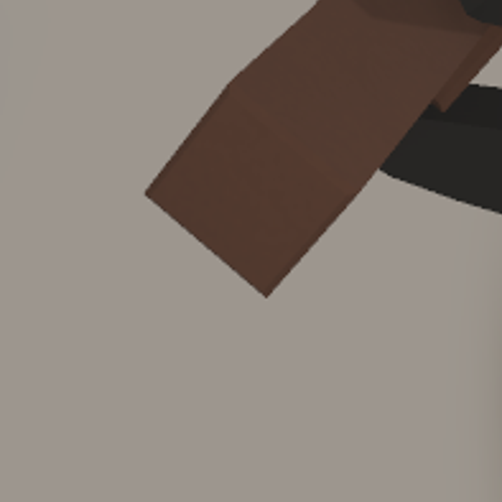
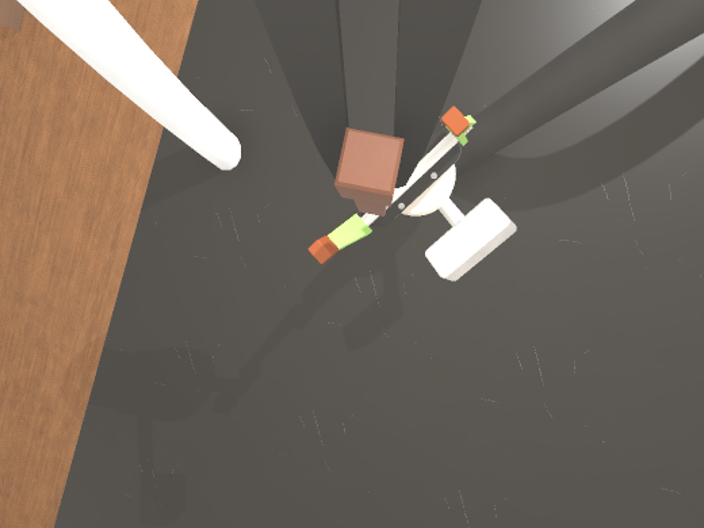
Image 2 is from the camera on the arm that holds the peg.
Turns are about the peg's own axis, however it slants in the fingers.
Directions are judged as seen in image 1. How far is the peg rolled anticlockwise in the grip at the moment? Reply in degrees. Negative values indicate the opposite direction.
11
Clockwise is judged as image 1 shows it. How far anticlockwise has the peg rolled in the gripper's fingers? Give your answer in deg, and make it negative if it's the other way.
11
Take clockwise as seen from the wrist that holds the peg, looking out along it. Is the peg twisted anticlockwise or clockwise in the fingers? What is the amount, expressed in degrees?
Clockwise, 11 deg
